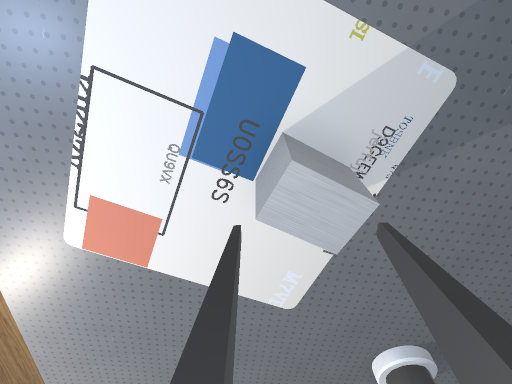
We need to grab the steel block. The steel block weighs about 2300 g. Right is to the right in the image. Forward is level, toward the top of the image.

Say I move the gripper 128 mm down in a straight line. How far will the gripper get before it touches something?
About 52 mm
